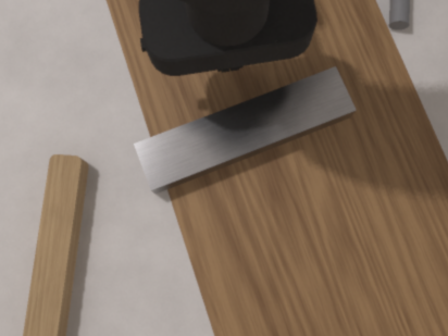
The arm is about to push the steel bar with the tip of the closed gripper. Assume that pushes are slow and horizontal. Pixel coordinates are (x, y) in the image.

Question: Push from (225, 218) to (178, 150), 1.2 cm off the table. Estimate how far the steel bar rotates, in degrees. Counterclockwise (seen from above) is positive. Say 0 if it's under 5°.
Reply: -19
